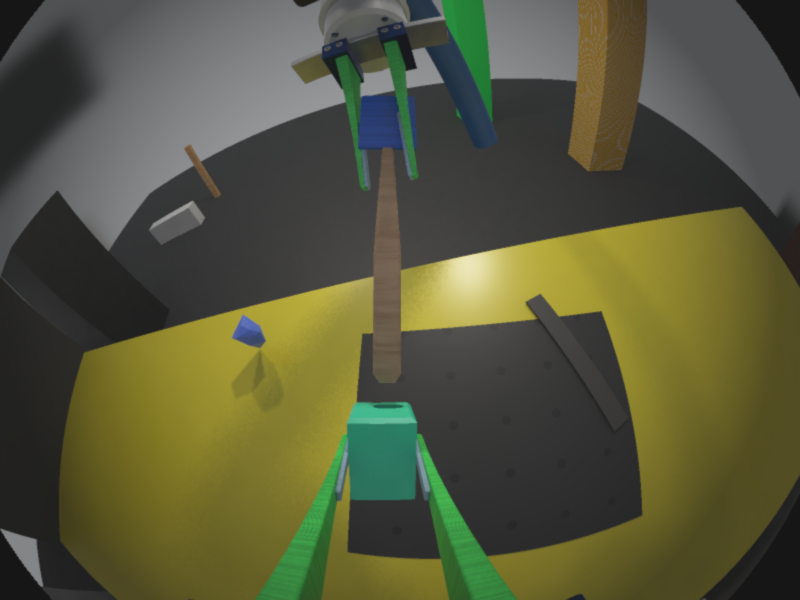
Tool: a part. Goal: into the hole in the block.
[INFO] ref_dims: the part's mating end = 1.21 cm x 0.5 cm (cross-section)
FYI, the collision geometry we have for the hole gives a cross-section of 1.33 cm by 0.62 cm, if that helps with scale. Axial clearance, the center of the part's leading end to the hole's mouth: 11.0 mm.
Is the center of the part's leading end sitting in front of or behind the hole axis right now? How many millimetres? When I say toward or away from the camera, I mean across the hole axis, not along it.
0.0 mm
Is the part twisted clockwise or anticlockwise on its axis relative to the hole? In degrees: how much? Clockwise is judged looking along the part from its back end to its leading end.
0 deg
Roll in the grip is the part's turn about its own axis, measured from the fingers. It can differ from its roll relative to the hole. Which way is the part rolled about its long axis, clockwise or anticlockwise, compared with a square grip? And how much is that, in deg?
17 deg anticlockwise
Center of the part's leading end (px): [387, 382]
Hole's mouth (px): [388, 406]
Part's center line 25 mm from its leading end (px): [387, 325]
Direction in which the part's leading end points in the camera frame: [0.00, 0.99, -0.10]
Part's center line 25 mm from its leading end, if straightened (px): [386, 325]
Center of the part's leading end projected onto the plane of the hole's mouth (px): [387, 406]
